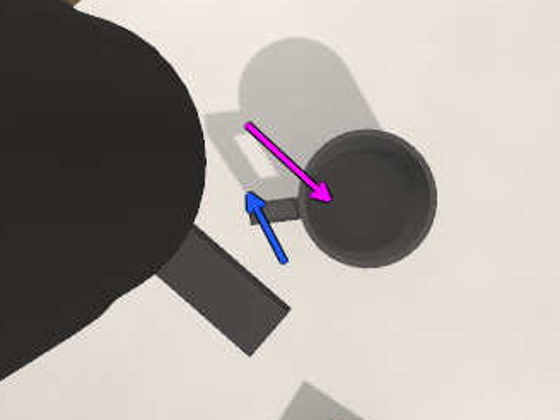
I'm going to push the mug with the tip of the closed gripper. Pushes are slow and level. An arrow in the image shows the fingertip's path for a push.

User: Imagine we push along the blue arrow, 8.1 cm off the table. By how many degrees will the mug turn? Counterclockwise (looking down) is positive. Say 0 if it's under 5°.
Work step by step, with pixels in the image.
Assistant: The push goes from [283, 261] to [249, 195].
In the image, it goes mostly up.
The center of mass is at [352, 202].
The push's line passes left of the center of mass.
Pushing up, left of the center of mass, turns it clockwise.
Answer: -22
